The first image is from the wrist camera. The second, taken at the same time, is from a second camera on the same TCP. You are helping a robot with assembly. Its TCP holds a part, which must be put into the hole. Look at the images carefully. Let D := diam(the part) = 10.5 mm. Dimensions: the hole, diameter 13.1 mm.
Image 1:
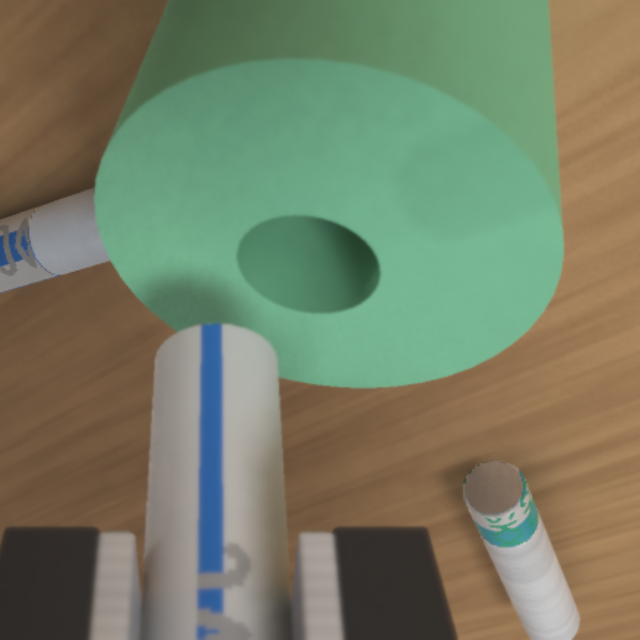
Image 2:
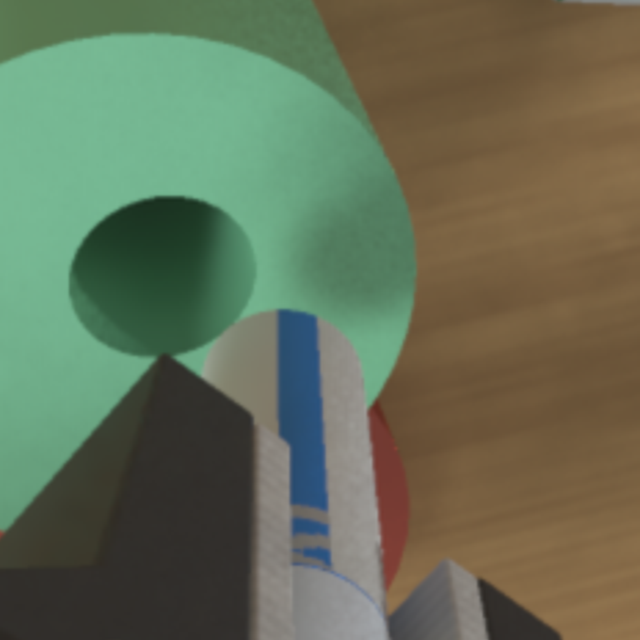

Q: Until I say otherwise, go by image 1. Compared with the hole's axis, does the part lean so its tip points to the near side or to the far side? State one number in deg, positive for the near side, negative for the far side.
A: -3
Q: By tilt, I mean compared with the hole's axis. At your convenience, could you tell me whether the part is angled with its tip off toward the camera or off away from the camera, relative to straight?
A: Away
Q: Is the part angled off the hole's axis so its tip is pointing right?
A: no
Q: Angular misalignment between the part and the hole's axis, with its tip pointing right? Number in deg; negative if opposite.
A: -11
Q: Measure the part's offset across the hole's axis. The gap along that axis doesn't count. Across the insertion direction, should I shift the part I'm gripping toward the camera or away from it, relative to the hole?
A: I should shift it toward the camera.
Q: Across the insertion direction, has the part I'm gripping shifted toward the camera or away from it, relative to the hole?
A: It has shifted away from the camera.
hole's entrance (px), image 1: (307,266)
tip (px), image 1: (216,359)
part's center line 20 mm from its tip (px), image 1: (216,588)
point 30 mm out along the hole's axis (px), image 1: (248,590)
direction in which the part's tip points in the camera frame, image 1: [0.00, -0.63, 0.77]
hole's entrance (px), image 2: (163,278)
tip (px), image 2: (282,379)
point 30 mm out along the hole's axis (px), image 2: (228,591)
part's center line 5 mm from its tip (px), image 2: (283,421)
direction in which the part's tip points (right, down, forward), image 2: [0.00, -0.26, 0.97]
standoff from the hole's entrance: 9.8 mm
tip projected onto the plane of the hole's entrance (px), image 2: (257,294)
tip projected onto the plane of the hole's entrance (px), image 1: (237,274)
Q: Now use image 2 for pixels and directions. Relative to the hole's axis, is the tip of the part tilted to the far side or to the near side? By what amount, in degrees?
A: far side, 8 degrees
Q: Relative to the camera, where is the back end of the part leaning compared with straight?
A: Toward the camera
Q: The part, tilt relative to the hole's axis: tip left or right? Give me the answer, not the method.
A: right
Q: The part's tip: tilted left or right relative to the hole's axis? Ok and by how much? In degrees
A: right, 8 degrees
